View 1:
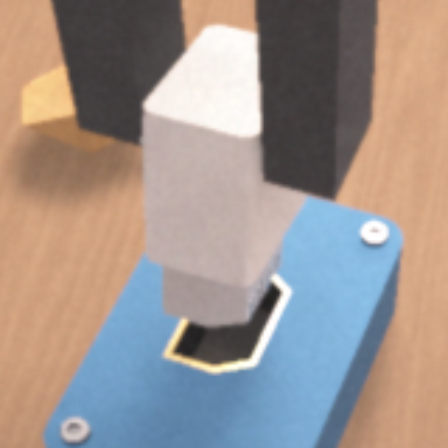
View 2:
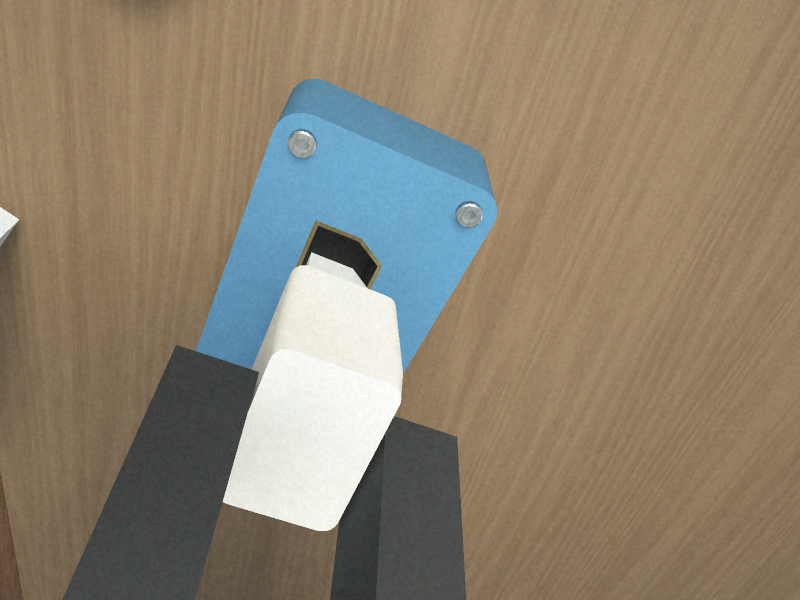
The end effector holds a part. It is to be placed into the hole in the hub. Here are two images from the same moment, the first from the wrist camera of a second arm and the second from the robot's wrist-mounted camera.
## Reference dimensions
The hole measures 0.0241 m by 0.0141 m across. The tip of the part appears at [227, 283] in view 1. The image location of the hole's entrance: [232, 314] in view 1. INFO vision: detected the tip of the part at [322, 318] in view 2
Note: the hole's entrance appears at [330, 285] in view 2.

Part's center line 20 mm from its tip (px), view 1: [229, 189]
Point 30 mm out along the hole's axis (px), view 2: [312, 383]
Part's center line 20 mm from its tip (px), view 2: [316, 370]
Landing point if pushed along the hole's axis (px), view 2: [328, 289]
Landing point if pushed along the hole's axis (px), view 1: [229, 319]
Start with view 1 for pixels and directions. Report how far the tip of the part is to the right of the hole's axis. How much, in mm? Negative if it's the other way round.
-0.5
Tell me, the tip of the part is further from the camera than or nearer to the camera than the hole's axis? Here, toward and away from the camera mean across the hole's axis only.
Nearer
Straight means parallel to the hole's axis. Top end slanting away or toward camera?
away
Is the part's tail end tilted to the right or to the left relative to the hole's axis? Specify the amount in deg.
3° right
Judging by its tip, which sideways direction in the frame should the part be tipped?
Right
